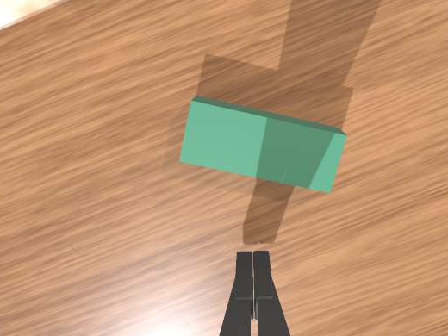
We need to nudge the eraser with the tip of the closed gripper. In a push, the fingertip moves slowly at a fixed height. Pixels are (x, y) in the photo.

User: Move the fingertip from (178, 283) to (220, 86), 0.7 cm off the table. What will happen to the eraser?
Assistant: It slides, and turns clockwise by about 50° (seen from above).
